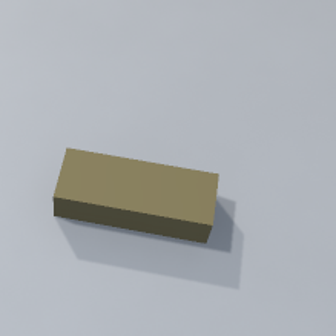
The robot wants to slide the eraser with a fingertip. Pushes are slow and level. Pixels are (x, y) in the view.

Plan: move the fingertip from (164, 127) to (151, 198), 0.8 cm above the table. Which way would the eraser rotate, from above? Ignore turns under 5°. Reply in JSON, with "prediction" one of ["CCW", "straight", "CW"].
{"prediction": "CW"}
